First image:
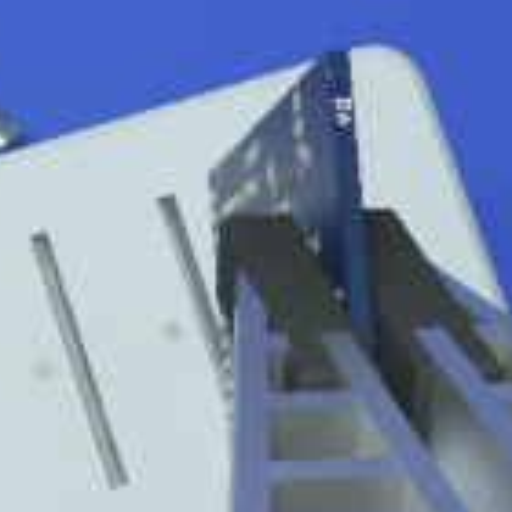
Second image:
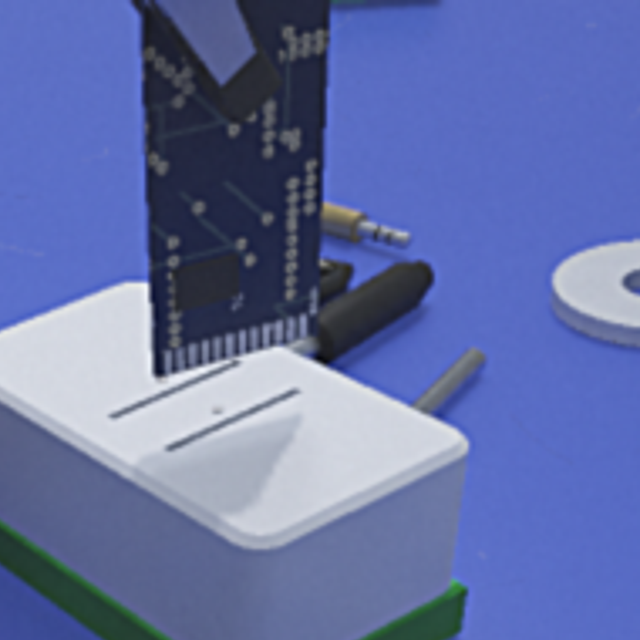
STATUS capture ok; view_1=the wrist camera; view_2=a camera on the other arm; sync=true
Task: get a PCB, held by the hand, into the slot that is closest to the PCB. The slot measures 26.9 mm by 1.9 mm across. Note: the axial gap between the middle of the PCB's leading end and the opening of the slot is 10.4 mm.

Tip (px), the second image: [235, 356]
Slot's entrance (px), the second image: [233, 419]
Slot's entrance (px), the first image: [207, 320]
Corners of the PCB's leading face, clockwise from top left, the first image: [207, 174], [224, 173], [246, 447], [229, 448]
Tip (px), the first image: [226, 309]
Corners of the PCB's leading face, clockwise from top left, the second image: [151, 376], [312, 332], [317, 336], [156, 380]
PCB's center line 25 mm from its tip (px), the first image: [277, 280]
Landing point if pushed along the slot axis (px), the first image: [207, 320]
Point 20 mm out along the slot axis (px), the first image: [246, 298]

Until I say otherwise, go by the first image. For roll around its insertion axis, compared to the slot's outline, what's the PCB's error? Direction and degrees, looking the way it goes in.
Clockwise 14°

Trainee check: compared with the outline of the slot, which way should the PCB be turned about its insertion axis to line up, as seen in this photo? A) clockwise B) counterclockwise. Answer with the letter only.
B
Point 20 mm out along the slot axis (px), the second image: [236, 294]
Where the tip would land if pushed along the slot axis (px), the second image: [233, 419]
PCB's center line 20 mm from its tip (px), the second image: [235, 222]
